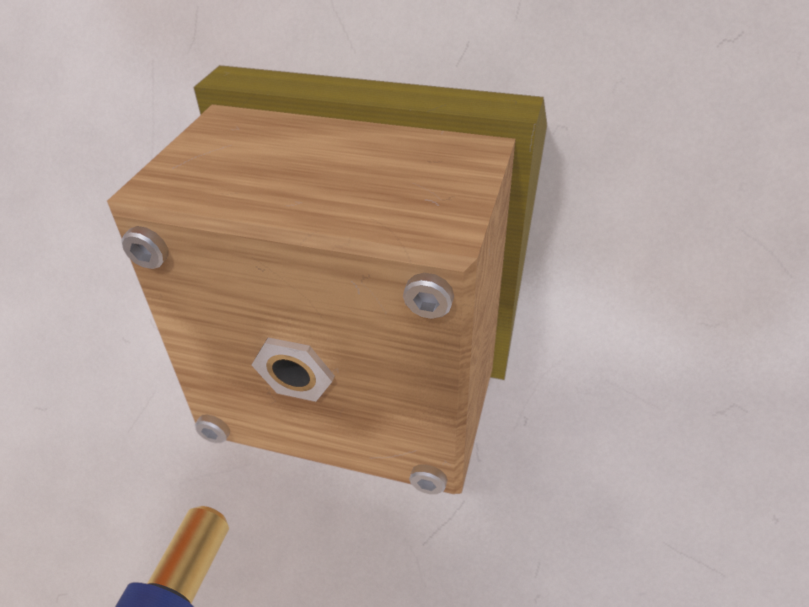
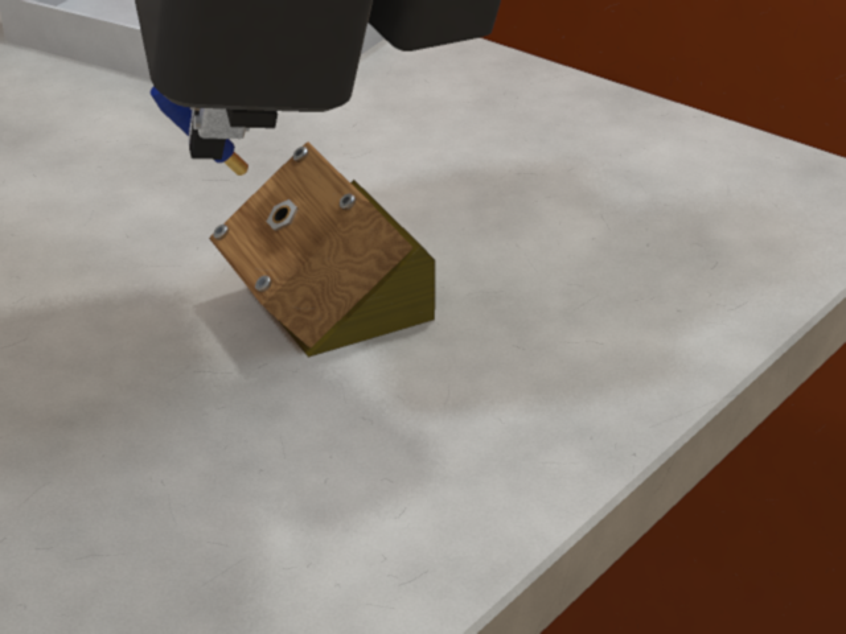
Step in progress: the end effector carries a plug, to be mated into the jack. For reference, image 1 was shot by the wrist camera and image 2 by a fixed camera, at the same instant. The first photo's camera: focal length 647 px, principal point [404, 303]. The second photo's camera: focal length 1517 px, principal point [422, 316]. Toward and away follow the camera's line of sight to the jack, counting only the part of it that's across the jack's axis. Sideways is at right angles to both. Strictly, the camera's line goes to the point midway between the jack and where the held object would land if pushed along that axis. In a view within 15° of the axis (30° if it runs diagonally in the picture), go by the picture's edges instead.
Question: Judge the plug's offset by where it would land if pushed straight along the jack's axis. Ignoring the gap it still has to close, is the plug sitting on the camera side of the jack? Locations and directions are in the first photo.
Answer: Yes
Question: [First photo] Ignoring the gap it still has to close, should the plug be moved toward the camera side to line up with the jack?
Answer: No
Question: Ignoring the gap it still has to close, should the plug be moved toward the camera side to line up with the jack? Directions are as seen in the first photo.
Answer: No
